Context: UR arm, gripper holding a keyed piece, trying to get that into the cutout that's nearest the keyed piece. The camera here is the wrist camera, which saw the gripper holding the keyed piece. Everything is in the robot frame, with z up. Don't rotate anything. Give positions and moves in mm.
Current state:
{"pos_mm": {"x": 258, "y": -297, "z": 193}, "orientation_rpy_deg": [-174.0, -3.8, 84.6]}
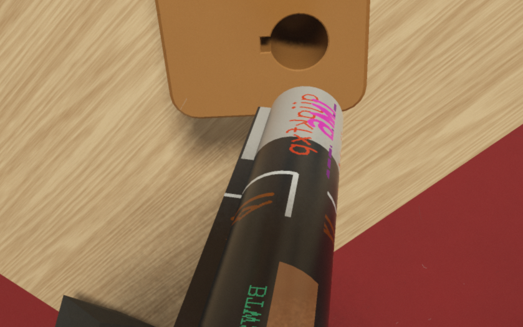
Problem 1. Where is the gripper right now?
{"x": 258, "y": -297, "z": 193}
